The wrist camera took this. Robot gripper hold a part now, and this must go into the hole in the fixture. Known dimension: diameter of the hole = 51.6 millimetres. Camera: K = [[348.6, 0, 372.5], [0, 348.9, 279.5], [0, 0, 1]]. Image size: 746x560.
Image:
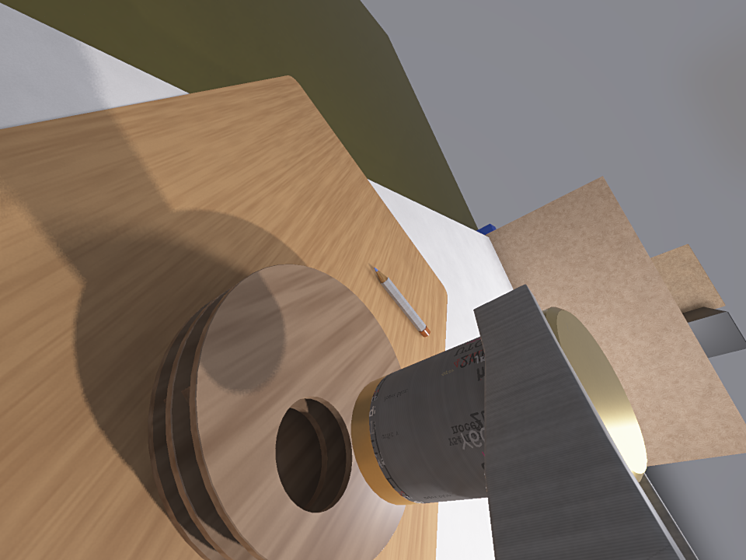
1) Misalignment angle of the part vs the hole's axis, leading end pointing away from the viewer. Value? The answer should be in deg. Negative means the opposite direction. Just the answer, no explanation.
10
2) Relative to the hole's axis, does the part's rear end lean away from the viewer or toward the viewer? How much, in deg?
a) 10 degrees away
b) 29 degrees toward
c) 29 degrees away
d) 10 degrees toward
d
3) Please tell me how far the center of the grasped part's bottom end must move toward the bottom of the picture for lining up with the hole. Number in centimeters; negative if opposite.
-0.2
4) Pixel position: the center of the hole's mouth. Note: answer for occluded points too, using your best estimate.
(317, 450)
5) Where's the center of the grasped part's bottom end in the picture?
(392, 437)
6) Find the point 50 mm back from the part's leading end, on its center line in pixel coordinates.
(496, 410)
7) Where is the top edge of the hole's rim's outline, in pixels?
(310, 396)
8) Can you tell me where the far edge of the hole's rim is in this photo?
(350, 442)
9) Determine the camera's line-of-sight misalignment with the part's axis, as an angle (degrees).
47 degrees
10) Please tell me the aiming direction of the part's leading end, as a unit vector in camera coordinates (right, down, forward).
[-0.67, 0.45, 0.59]
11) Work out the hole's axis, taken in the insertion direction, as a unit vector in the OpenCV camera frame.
[-0.78, 0.41, 0.47]
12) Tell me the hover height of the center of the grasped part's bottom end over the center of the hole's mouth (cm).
4.5 cm
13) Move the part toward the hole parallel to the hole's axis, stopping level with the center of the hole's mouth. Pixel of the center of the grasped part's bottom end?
(316, 455)
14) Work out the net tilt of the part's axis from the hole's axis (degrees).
10 degrees
